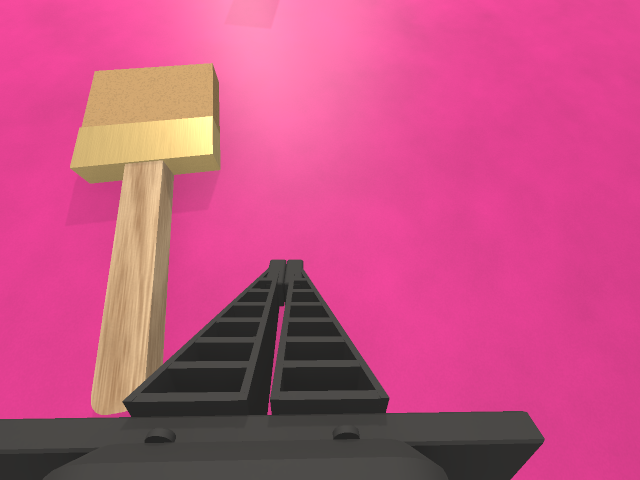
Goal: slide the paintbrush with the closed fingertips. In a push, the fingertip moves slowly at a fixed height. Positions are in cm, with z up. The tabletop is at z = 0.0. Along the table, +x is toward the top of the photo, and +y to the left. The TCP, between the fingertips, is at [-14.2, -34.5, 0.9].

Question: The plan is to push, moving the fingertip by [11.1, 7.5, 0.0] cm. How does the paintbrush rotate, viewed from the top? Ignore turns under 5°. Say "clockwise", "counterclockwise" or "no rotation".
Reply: counterclockwise
